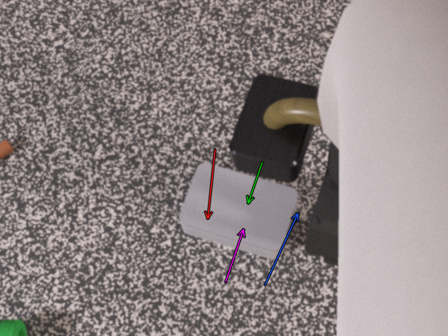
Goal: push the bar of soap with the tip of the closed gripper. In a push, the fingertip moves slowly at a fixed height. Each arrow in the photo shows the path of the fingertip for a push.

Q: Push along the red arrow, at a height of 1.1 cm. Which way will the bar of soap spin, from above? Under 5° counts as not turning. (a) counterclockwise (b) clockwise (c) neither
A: a
